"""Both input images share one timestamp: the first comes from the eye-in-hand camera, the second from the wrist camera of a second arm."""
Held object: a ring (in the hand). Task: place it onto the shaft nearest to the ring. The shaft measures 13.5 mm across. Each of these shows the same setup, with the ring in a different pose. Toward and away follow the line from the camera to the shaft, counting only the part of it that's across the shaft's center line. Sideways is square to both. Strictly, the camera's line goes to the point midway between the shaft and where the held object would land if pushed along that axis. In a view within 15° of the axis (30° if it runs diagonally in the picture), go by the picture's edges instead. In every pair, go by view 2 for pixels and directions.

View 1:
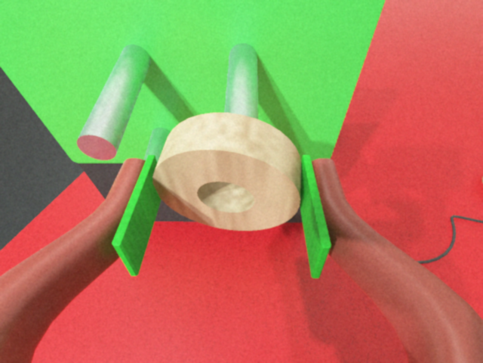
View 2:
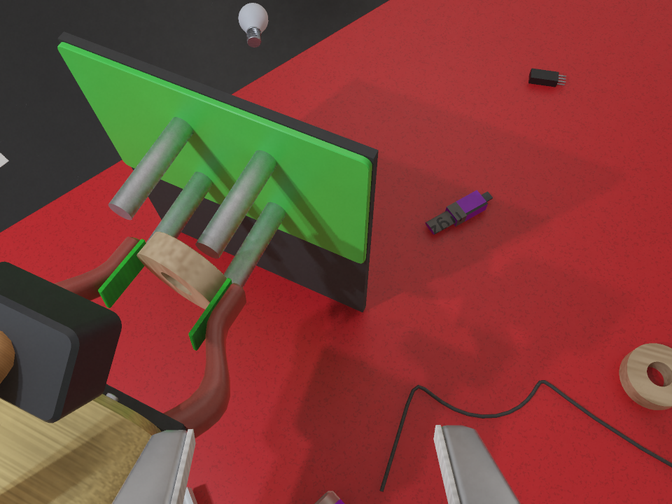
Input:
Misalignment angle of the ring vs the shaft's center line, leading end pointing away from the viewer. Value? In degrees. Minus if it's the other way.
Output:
-5
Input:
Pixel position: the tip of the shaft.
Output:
(207, 250)

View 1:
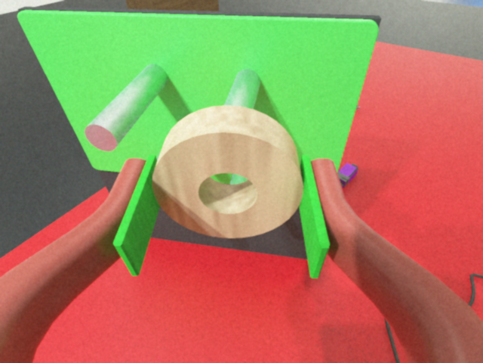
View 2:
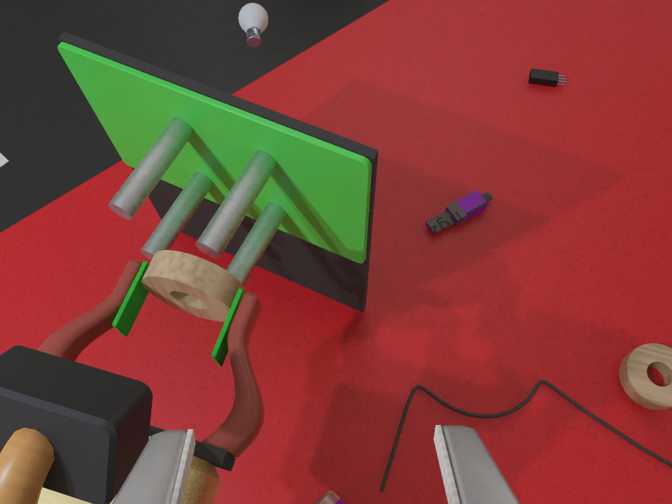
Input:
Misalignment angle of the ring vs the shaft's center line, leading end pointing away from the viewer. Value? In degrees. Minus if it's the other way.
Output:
+4
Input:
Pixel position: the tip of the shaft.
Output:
(207, 250)
